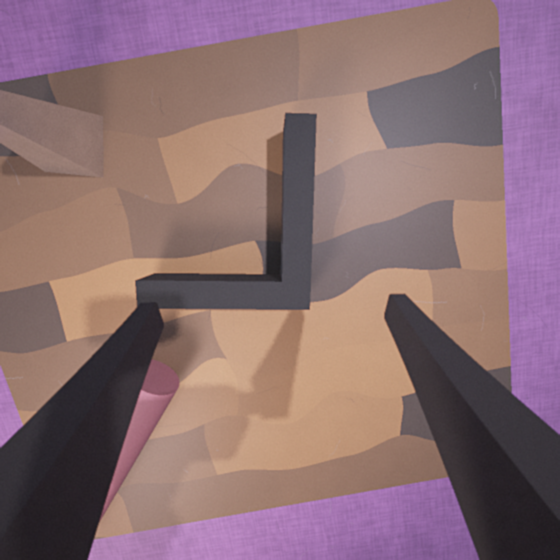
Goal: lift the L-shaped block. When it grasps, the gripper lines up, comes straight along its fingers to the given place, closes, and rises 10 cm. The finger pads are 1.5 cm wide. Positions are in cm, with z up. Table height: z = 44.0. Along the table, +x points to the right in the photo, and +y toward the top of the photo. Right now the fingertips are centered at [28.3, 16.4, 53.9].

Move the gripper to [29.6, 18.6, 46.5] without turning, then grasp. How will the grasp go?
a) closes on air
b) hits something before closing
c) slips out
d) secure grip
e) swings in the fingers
d

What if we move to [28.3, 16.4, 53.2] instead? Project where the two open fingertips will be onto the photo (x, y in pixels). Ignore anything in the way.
[166, 308] and [380, 301]

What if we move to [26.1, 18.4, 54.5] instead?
[97, 270] and [343, 262]
